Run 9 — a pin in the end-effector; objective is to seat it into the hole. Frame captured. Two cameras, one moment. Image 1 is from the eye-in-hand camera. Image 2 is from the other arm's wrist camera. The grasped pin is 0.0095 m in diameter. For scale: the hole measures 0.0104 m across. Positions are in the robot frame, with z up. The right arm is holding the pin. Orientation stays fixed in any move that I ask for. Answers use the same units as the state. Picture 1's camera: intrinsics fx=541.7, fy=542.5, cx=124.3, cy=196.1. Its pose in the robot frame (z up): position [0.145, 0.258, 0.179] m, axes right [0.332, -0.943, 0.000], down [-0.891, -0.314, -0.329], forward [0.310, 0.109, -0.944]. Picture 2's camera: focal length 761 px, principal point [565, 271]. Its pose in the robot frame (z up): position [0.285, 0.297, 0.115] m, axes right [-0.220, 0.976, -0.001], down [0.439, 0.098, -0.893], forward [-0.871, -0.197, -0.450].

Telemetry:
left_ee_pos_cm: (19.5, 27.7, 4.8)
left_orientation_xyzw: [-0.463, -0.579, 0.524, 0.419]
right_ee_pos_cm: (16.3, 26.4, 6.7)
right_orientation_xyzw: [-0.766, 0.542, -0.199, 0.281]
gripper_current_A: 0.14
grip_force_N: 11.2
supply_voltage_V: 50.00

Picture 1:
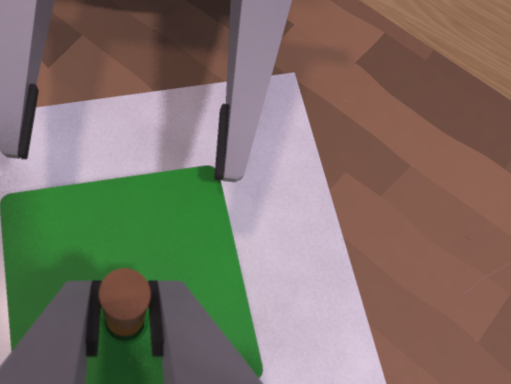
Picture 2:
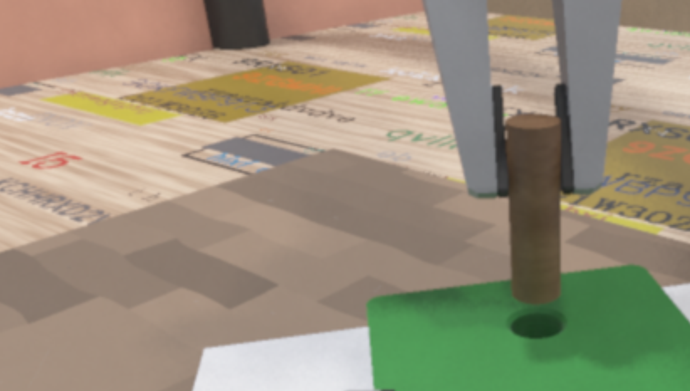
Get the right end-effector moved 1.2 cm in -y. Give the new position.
(16.3, 25.2, 6.7)

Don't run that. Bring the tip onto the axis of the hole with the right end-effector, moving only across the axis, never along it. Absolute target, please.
(16.3, 26.4, 6.7)

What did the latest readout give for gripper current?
0.14 A
